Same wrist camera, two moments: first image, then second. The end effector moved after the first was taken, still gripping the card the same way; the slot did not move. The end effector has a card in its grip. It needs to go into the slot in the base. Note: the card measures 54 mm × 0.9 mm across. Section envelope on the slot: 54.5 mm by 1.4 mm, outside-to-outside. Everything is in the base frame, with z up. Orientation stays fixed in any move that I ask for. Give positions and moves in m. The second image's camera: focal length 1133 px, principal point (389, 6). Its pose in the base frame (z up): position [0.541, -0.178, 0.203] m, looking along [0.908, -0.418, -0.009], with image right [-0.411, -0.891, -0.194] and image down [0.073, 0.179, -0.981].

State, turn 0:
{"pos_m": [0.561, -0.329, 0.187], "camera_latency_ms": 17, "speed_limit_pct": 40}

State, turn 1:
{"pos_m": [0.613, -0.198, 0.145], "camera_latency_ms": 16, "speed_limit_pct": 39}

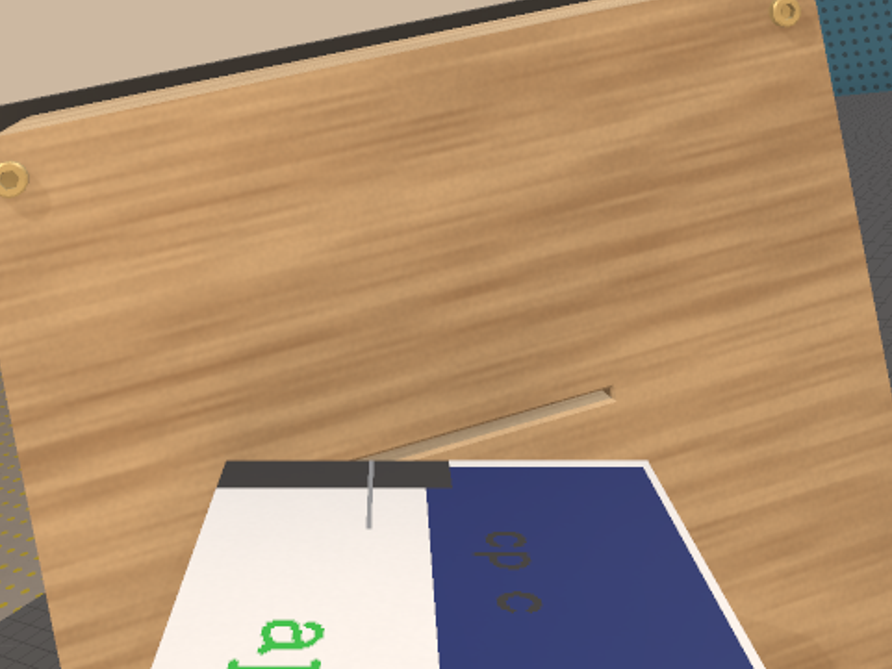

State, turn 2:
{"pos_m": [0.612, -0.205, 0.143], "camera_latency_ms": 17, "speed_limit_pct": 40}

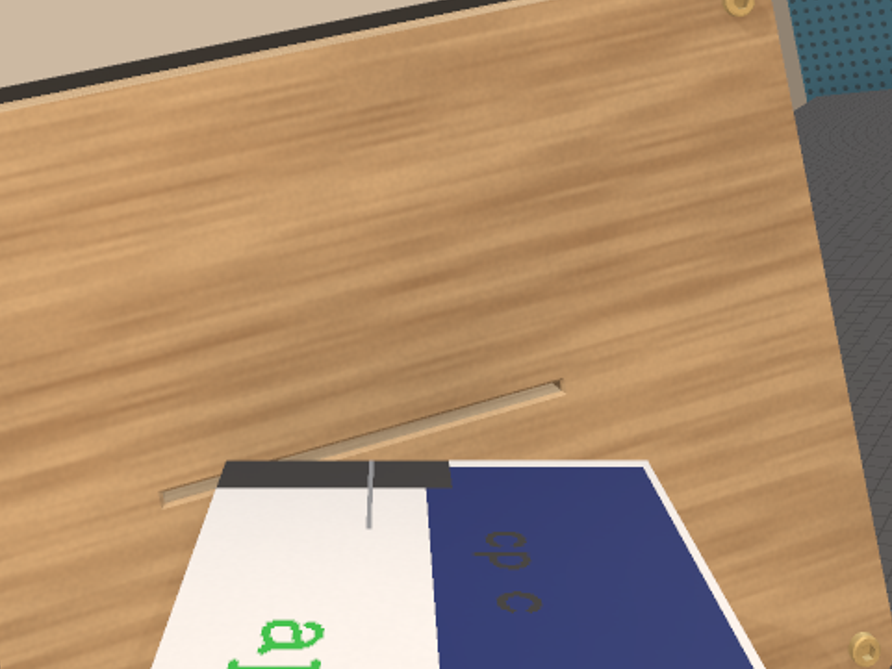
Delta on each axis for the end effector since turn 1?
[-0.001, -0.007, -0.002]

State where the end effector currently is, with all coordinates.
[0.612, -0.205, 0.143]
